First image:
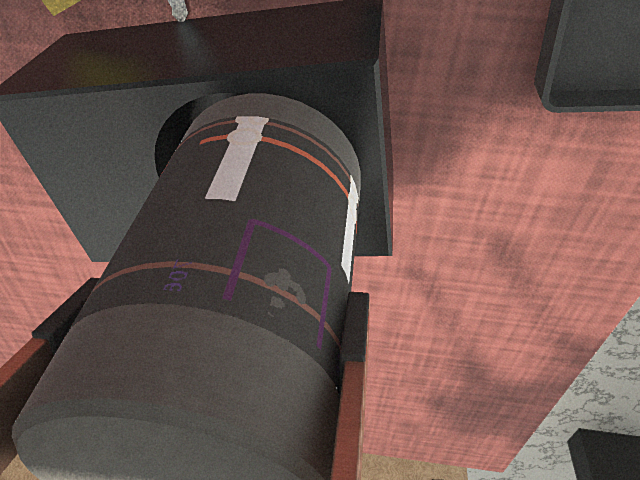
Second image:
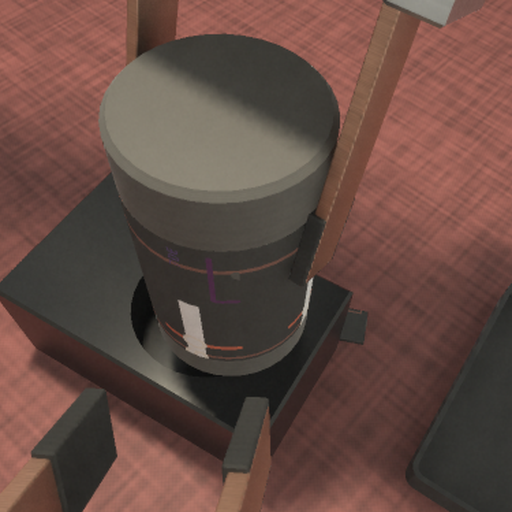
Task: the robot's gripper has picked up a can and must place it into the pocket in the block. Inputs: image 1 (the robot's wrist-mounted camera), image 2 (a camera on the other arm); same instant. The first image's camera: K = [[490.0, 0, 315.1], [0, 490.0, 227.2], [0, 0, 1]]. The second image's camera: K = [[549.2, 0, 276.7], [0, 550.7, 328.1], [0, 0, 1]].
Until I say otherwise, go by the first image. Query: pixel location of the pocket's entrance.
(246, 178)
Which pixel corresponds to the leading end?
(271, 173)
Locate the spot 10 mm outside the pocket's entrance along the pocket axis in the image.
(240, 195)
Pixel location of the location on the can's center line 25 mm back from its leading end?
(256, 219)
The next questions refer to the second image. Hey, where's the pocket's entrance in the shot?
(210, 305)
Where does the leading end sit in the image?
(232, 309)
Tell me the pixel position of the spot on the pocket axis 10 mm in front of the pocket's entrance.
(208, 292)
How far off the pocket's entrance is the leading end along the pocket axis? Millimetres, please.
1 mm
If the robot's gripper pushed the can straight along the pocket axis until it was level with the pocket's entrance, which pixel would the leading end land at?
(232, 311)
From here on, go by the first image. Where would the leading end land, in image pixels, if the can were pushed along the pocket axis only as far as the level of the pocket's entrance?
(271, 171)
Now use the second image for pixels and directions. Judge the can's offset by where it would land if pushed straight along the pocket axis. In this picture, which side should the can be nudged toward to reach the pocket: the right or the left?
It should be nudged toward the left.
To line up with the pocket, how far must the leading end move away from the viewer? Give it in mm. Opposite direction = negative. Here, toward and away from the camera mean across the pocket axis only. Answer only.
4
